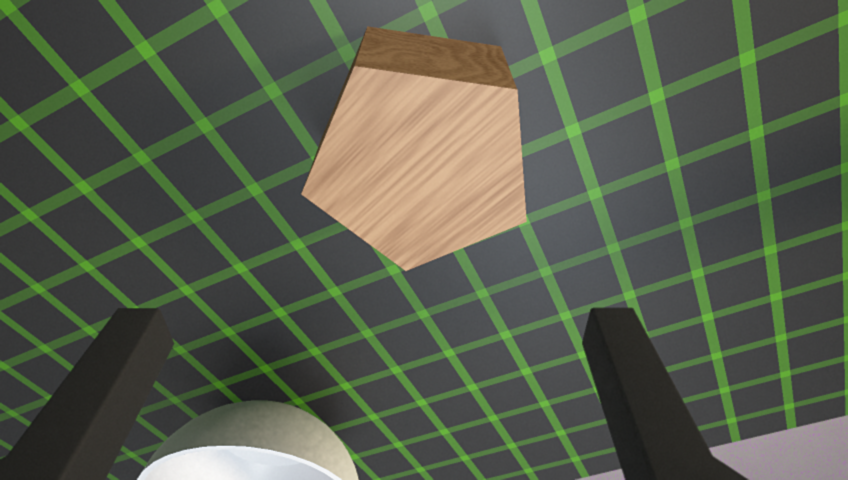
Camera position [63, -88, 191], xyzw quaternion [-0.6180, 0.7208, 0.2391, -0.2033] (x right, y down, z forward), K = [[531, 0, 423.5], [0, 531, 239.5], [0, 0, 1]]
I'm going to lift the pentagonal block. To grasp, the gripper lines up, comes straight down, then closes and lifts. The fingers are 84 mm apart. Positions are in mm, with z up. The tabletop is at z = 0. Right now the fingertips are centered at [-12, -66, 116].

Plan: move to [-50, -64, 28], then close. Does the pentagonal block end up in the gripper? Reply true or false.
false

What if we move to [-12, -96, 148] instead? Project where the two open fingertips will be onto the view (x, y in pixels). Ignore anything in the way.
[270, 465] and [843, 465]

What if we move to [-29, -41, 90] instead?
[145, 311] and [464, 311]

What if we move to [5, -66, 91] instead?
[179, 191] and [560, 190]
